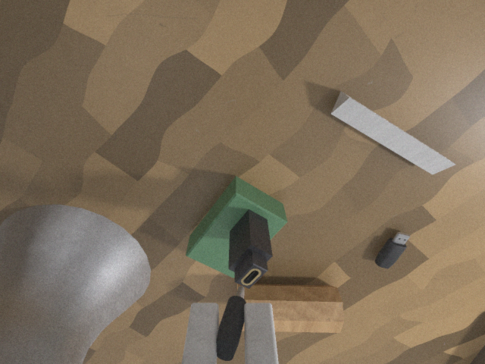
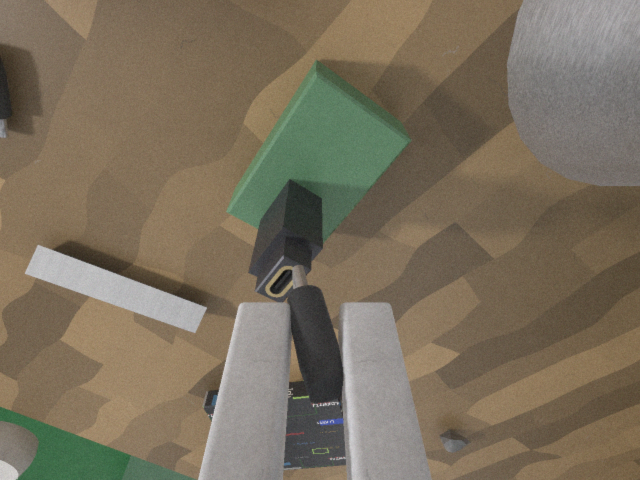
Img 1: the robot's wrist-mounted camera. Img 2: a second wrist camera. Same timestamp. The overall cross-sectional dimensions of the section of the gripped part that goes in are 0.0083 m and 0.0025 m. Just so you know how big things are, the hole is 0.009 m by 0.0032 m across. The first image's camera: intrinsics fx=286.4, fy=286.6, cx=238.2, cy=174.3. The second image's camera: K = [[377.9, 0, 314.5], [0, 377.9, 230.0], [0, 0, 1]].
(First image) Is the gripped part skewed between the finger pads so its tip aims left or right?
right

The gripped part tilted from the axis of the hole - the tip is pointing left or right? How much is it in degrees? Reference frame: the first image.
right, 13.0 degrees

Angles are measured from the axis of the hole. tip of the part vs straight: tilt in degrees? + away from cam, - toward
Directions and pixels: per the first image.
+8.6°

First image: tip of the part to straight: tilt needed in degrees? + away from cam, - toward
-8.6°

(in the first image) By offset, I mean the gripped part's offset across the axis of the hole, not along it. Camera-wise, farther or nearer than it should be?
Farther

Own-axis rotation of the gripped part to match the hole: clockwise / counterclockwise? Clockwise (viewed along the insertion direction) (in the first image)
clockwise

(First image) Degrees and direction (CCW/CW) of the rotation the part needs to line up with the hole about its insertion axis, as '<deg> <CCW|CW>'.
34.2 CW
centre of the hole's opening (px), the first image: (250, 277)
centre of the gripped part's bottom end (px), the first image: (241, 293)
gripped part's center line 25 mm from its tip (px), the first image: (225, 347)
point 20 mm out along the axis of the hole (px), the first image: (253, 321)
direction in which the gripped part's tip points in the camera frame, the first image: [0.22, -0.35, 0.91]
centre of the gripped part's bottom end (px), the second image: (297, 276)
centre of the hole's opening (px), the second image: (282, 281)
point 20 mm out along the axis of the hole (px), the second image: (274, 351)
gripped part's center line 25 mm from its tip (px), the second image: (325, 383)
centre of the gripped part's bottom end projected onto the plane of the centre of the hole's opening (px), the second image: (298, 265)
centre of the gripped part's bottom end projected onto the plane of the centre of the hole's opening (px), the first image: (241, 285)

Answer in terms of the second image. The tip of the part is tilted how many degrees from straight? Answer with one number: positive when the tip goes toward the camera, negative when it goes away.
+6.7°

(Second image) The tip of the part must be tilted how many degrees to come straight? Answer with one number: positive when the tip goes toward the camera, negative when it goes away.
-6.7°
